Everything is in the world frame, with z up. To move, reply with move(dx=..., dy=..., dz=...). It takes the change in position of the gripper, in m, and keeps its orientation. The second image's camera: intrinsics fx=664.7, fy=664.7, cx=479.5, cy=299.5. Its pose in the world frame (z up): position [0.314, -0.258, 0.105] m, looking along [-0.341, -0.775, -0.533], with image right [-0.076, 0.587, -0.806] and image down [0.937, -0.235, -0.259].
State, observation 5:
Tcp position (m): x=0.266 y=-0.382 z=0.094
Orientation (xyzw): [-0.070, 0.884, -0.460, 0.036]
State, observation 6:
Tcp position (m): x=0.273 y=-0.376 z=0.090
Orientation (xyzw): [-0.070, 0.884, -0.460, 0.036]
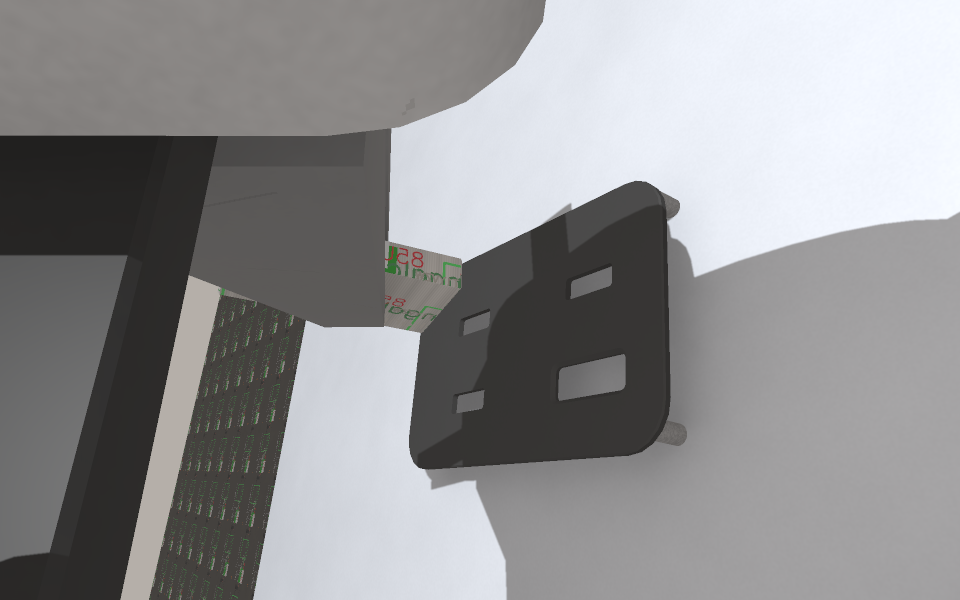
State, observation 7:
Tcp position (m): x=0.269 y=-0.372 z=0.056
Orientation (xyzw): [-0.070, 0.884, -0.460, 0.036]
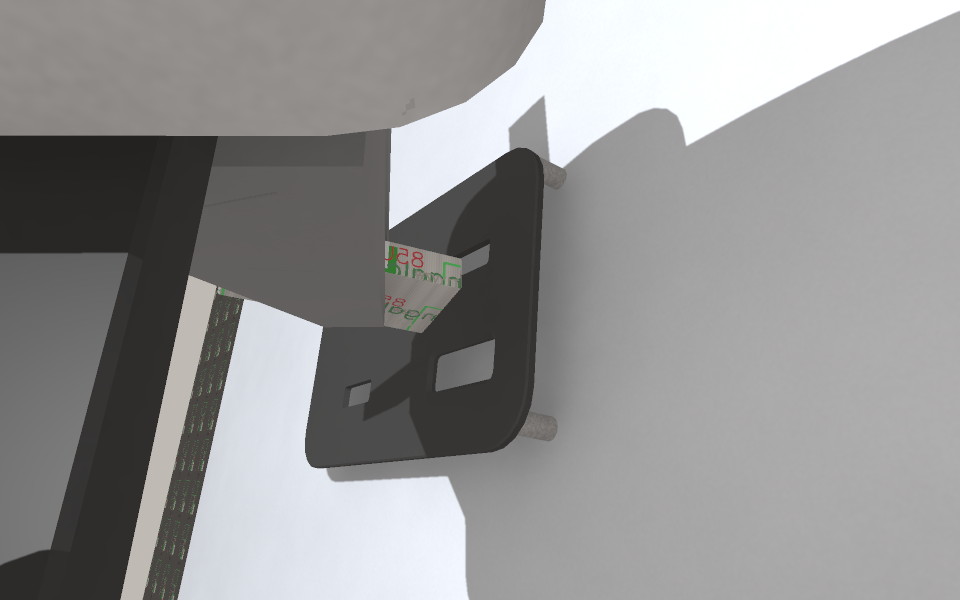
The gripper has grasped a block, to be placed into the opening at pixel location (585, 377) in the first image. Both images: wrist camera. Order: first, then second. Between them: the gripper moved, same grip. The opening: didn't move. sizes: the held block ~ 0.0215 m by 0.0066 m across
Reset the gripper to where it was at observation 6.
move(dx=0.004, dy=-0.004, dz=0.034)
